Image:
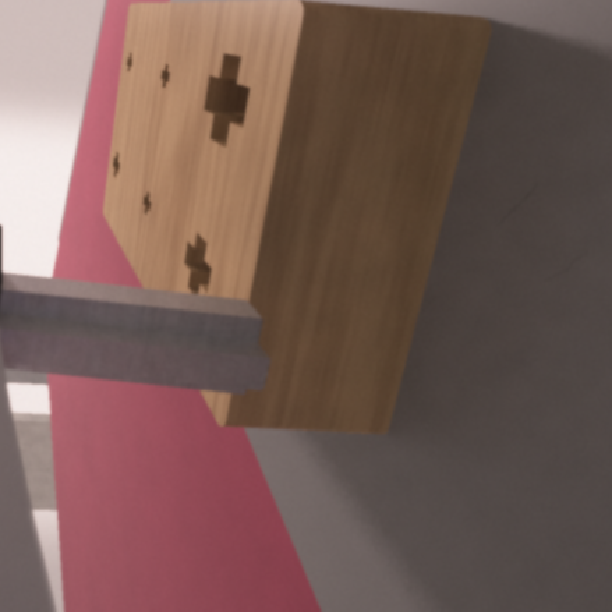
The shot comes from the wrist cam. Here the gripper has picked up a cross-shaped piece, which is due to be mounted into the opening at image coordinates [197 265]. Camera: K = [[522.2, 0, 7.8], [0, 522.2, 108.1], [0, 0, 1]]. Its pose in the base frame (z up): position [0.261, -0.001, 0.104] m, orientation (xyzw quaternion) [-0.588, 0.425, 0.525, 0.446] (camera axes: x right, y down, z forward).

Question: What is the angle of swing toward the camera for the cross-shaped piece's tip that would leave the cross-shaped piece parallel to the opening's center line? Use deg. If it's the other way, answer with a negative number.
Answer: -0.1

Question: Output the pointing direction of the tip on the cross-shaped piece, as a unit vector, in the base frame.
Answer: [-0.04, -0.03, -1.00]

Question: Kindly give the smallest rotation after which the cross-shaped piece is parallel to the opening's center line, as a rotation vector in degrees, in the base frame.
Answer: [2, -2, 0]

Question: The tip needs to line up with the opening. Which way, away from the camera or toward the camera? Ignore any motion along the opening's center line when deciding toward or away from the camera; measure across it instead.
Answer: Away

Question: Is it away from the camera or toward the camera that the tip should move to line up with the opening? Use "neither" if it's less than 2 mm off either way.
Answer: Away

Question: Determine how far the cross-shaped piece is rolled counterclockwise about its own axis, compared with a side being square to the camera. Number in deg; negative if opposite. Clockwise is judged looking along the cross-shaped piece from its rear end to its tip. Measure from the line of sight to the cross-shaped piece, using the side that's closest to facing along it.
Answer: -32.2

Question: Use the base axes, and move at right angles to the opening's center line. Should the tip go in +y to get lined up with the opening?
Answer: Yes

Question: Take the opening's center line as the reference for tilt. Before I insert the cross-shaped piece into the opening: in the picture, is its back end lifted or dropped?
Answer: Lifted

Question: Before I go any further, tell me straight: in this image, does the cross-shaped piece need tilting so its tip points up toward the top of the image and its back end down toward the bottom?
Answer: Yes
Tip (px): [249, 346]
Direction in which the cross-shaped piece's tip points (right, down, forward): [0.99, 0.12, 0.03]
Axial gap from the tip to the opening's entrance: 0.0071 m
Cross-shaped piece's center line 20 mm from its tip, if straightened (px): [149, 341]
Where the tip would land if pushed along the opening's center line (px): [283, 348]
